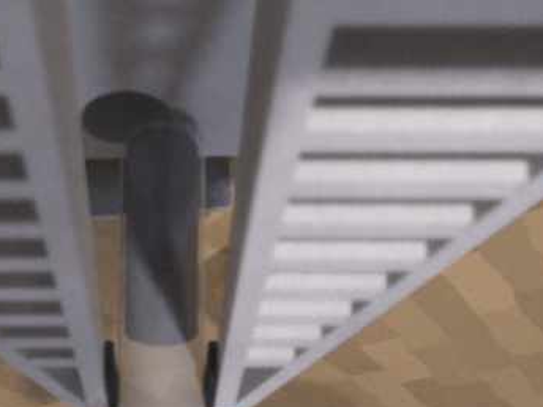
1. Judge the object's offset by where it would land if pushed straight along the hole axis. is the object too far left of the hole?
no
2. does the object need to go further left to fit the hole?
yes
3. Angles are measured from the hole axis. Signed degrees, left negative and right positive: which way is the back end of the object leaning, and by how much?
-3°
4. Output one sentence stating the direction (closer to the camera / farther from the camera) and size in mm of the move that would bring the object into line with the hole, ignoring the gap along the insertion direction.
Move it 3 mm closer to the camera.
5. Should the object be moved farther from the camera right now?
No
